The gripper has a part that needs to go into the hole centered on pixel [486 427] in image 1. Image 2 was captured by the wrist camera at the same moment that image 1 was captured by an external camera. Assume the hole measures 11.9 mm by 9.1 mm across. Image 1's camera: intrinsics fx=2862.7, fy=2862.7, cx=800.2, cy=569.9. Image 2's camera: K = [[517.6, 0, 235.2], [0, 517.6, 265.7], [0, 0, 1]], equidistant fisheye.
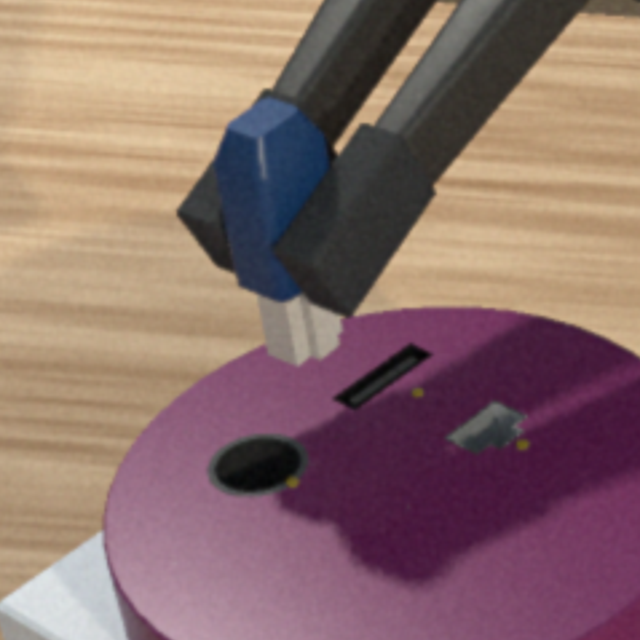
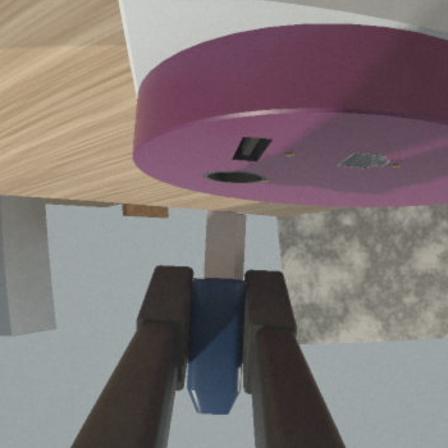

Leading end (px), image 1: (305,343)
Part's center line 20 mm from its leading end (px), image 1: (287,247)
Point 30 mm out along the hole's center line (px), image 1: (465,284)
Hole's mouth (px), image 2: (361,160)
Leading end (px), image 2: (222,214)
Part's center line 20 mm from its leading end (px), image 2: (217,301)
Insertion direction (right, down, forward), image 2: [0.05, -1.00, 0.03]
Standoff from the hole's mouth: 12.6 mm
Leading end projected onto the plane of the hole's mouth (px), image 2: (224,161)
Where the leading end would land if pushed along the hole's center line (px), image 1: (316,401)
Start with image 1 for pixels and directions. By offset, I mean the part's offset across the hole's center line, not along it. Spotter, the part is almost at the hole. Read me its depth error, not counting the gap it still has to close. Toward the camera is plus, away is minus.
-14.8 mm
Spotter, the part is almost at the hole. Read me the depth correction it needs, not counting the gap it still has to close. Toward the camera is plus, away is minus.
+14.8 mm
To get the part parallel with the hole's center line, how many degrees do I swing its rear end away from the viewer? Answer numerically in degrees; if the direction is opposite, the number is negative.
0
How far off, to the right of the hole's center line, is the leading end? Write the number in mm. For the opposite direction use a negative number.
-27.9
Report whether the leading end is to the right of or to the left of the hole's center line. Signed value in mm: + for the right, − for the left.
-27.9
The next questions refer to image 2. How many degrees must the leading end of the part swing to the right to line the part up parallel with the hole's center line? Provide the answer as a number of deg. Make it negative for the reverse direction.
0
